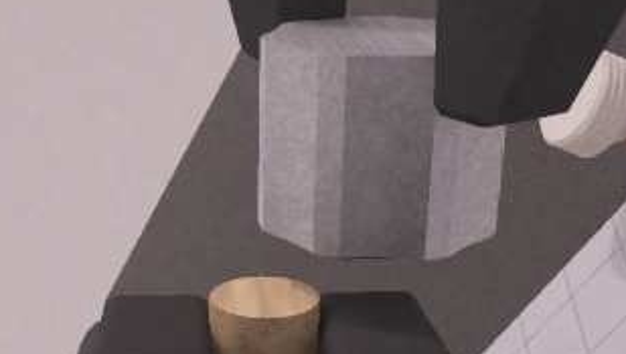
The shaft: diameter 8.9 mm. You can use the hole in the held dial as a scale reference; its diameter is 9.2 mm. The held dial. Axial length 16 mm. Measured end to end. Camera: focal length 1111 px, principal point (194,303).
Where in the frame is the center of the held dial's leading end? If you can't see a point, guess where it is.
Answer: (375,223)

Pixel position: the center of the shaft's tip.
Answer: (264,296)

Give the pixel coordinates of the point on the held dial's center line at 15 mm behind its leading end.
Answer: (384,43)

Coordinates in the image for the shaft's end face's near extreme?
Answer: (261,318)

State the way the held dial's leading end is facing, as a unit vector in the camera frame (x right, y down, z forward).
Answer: [0.01, 0.92, 0.39]

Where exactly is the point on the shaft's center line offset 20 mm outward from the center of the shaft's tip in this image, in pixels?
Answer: (267,48)

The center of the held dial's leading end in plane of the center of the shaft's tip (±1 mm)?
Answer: No

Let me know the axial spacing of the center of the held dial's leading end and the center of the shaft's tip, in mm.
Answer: 4.3 mm

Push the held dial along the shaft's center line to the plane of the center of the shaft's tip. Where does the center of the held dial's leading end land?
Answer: (372,270)

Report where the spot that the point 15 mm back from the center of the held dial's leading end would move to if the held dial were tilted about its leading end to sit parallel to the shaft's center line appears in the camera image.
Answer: (384,43)

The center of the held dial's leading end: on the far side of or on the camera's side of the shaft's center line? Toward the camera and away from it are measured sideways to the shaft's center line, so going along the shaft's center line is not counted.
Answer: Far side

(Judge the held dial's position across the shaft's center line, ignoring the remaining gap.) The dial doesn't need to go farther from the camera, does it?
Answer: No, it doesn't.

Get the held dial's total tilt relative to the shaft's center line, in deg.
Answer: 0°
